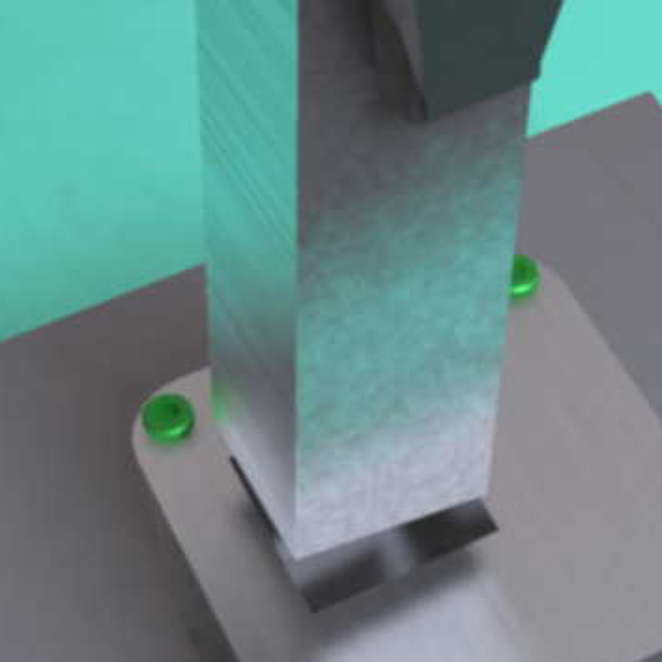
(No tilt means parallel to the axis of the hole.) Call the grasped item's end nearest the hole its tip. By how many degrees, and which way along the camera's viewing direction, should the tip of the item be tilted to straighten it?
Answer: 8.9° away from the camera

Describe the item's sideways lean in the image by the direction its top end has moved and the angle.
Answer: Right, 5.6°

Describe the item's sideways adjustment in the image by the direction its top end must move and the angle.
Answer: Left, 5.6°

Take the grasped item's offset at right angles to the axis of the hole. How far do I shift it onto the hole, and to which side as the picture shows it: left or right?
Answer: 1.2 mm to the right

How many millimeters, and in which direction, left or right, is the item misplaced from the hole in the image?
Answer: 1.2 mm, left

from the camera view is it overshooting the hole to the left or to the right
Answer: to the left
